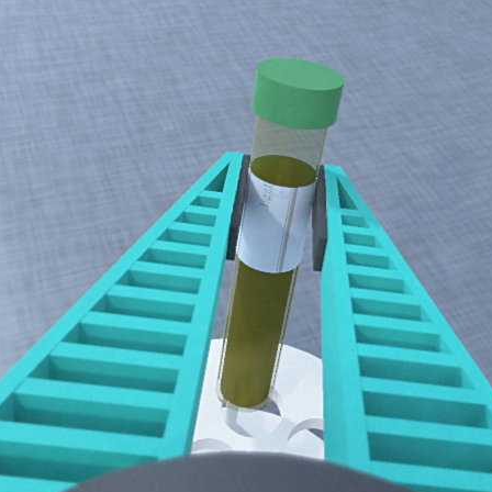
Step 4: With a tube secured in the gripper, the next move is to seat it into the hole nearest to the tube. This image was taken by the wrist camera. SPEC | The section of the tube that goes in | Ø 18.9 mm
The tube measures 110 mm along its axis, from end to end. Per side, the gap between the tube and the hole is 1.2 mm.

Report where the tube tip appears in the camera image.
(244, 392)
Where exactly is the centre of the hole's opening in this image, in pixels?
(252, 407)
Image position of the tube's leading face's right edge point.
(269, 396)
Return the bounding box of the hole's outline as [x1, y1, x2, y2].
[221, 379, 283, 437]
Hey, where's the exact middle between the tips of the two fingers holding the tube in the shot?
(281, 174)
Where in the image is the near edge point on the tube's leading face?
(240, 411)
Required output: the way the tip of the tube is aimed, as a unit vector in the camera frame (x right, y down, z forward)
[-0.17, 0.88, 0.44]
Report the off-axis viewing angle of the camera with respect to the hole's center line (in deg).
30°
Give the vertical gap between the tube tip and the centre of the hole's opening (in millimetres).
12.1 mm
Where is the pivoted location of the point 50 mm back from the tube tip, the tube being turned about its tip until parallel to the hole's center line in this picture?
(259, 296)
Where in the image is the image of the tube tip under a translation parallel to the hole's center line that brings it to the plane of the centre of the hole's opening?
(240, 411)
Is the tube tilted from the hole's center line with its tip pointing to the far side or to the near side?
near side
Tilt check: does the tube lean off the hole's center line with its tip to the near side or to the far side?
near side
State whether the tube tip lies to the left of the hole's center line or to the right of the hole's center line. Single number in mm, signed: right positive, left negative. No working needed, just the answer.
-3.6
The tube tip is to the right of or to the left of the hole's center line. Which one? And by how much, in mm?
left, 3.6 mm
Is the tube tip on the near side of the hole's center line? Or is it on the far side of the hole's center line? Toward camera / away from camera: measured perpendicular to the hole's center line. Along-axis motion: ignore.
near side
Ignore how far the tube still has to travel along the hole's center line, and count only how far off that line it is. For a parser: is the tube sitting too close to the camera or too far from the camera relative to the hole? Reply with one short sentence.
It is too close to the camera.
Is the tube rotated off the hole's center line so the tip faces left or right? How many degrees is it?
left, 1°
